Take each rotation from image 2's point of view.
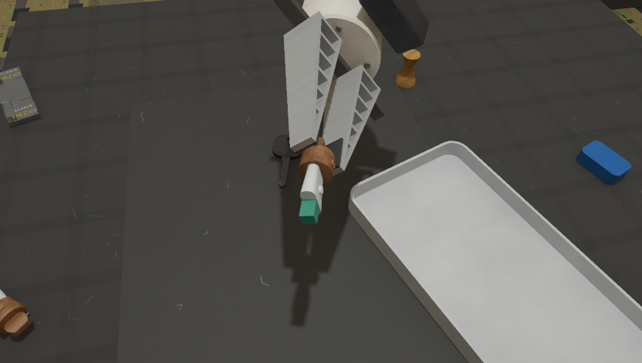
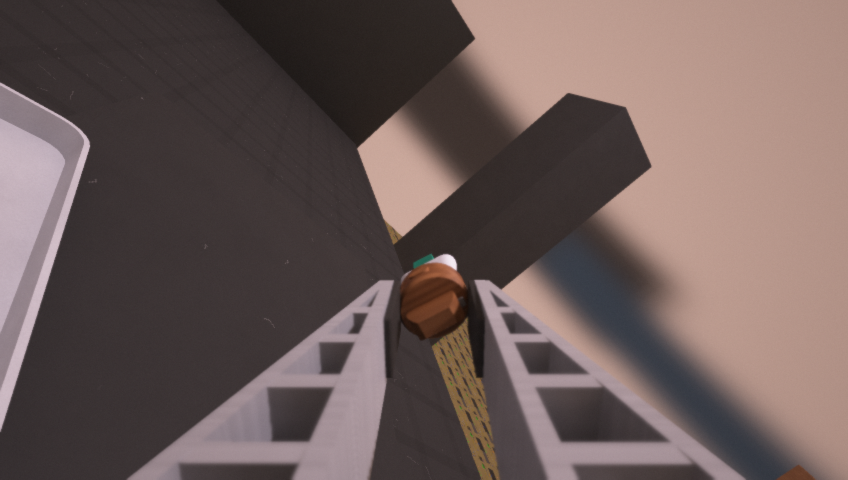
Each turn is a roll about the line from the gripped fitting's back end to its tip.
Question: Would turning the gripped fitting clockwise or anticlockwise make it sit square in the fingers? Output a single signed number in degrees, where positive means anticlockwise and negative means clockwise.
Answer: -27
